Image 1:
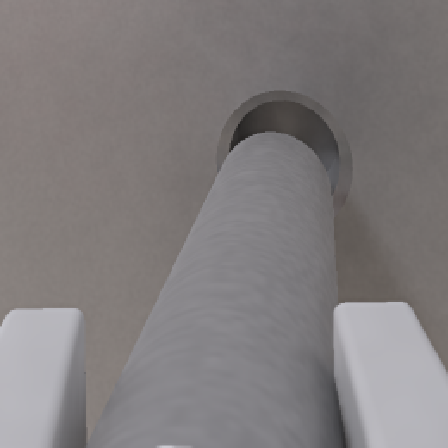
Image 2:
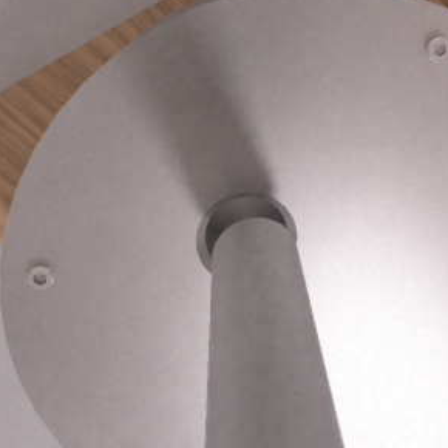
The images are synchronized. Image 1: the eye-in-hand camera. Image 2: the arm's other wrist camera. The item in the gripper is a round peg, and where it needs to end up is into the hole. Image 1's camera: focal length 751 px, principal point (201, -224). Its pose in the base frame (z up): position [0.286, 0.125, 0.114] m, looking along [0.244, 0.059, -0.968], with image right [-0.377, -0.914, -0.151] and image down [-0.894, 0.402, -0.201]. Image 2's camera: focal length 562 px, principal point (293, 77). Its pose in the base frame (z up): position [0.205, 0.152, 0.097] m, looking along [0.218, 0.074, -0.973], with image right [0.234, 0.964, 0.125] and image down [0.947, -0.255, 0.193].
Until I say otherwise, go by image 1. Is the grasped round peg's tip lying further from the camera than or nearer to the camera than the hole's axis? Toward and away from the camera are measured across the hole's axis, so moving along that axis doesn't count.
Further
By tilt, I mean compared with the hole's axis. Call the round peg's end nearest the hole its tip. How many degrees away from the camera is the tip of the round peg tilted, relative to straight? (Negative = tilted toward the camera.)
2°
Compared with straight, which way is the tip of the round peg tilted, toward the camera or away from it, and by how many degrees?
Away from the camera, 2°
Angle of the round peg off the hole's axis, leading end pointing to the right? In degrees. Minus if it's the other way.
0
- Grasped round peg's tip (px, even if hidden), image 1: (274, 190)
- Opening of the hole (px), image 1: (283, 162)
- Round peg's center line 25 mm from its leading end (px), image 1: (261, 258)
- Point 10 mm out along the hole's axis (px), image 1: (280, 185)
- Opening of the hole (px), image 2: (247, 239)
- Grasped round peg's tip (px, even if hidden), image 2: (254, 251)
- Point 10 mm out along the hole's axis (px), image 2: (249, 266)
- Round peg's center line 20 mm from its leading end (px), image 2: (261, 322)
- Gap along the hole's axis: 7.2 mm
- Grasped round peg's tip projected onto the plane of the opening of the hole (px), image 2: (252, 232)
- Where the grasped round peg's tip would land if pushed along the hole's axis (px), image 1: (277, 173)
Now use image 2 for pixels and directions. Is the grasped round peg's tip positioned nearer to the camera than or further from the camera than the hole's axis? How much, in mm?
1.3 mm nearer
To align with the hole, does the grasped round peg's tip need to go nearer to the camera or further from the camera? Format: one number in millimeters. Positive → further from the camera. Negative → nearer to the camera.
1.3
